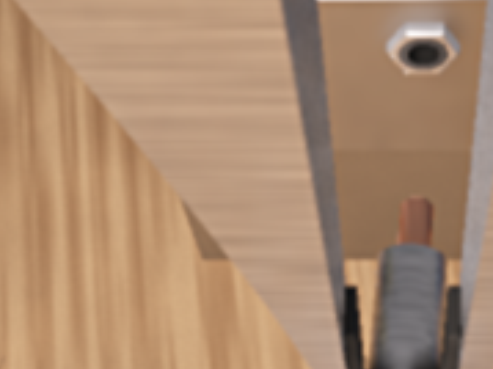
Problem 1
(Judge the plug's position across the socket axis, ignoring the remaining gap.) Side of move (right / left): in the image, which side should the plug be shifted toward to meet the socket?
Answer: Right

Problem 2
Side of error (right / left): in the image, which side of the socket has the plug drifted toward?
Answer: Left

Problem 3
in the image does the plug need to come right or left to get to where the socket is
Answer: right

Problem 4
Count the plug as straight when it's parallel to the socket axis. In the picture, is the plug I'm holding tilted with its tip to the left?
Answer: No

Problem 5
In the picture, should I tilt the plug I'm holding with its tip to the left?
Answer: Yes
